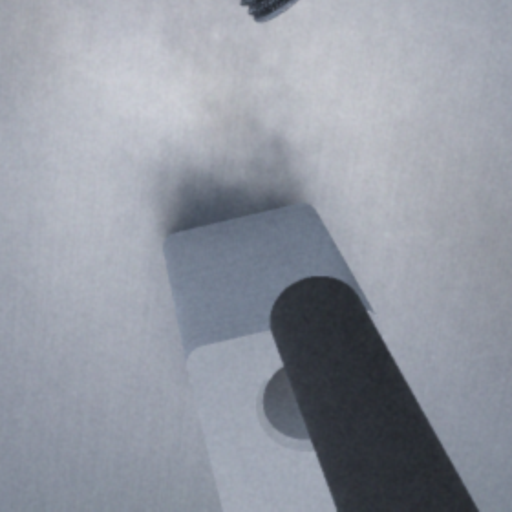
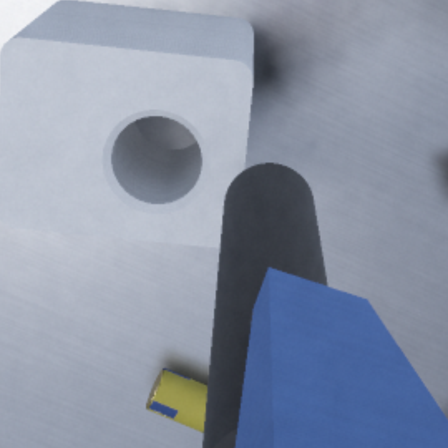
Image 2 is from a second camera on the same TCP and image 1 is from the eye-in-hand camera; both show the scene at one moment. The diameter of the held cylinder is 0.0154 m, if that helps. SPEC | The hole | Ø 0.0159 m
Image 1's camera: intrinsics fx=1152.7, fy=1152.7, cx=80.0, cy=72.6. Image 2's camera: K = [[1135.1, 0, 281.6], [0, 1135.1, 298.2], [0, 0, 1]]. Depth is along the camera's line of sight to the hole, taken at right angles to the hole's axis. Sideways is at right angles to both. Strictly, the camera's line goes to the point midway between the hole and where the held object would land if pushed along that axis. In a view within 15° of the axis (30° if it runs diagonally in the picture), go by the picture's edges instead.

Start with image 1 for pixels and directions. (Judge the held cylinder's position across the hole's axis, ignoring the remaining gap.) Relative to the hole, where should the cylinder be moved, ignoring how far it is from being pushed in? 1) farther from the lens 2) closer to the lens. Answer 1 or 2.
1
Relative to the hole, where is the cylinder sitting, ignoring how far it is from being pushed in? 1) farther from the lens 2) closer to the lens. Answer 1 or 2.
2
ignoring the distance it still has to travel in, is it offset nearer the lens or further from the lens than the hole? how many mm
nearer the lens, 19 mm
